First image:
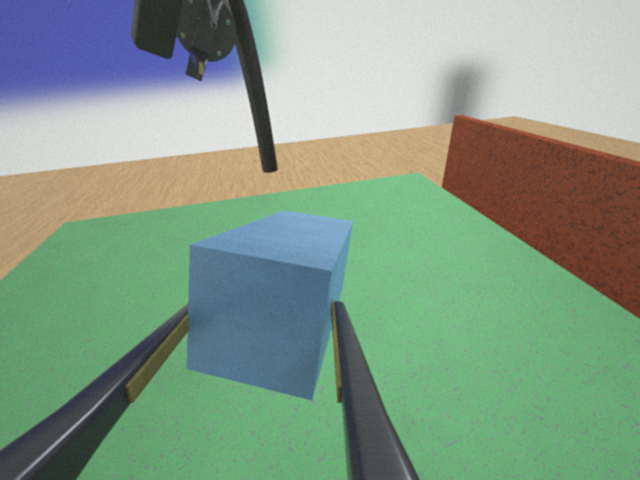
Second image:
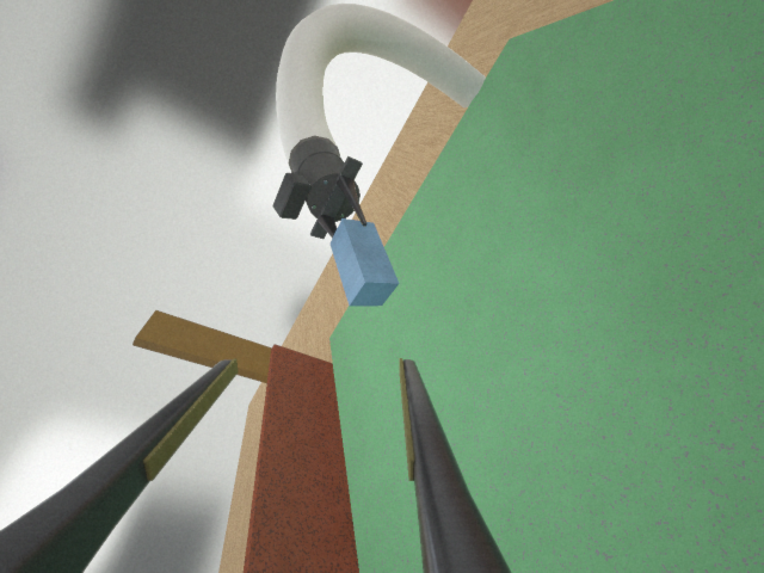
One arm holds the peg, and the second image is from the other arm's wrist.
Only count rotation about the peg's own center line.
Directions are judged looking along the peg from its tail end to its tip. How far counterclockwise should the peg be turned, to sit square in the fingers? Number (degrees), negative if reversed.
7.8
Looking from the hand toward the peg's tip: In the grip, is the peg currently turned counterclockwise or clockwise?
Clockwise
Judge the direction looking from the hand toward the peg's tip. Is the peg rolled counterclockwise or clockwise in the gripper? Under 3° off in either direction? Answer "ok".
Clockwise
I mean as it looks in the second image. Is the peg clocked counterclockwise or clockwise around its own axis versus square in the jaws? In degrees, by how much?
Counterclockwise, 7.8°
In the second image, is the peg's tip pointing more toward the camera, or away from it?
Toward
